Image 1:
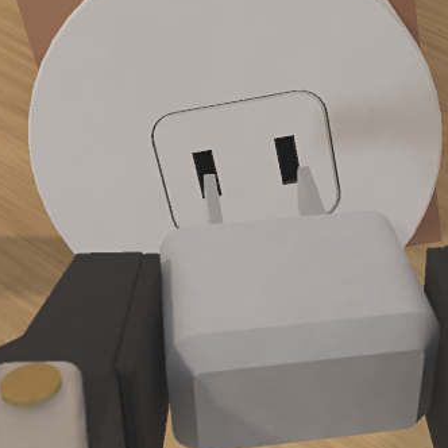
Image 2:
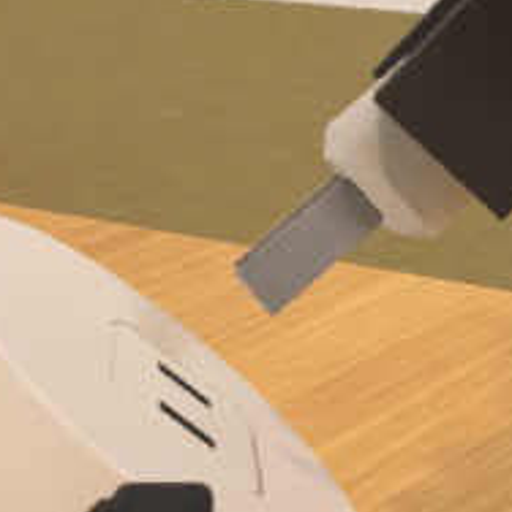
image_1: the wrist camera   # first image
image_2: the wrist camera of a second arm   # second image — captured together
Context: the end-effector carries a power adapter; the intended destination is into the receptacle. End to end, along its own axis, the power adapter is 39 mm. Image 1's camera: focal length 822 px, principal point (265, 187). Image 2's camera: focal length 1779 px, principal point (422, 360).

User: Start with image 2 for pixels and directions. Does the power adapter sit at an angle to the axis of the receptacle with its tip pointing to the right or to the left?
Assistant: left

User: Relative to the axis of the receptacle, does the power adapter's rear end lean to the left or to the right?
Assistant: right

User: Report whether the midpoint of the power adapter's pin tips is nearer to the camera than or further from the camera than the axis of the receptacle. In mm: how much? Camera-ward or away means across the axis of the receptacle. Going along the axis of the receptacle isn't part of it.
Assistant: further, 1.3 mm

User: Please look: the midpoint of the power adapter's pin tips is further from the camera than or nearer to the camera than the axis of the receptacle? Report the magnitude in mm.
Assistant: further, 1.3 mm
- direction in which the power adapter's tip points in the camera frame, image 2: [-0.75, 0.66, 0.00]
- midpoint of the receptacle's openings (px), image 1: (247, 167)
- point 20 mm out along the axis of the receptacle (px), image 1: (244, 226)
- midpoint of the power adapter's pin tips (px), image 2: (251, 290)
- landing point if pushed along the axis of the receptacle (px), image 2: (167, 384)
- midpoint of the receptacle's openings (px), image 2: (186, 404)
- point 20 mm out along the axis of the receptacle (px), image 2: (301, 276)
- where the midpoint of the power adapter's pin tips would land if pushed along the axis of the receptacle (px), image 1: (257, 149)
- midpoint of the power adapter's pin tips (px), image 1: (256, 188)
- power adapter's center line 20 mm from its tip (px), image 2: (384, 174)

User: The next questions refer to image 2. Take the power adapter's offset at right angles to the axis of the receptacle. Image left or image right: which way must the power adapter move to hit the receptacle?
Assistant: Image right

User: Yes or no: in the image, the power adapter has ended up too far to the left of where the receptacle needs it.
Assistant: Yes

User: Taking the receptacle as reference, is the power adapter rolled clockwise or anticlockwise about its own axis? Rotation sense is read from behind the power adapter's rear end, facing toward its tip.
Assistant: clockwise

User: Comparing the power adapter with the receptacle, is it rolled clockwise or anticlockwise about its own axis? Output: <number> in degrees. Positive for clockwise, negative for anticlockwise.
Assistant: 9
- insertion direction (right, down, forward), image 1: [0.00, -0.41, 0.91]
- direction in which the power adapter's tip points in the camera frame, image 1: [-0.14, -0.52, 0.84]
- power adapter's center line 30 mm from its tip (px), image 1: (293, 338)

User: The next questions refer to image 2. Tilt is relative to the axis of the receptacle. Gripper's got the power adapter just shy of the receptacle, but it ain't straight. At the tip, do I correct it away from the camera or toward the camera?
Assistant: Away

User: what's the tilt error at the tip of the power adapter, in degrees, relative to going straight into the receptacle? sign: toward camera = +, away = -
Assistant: +8°
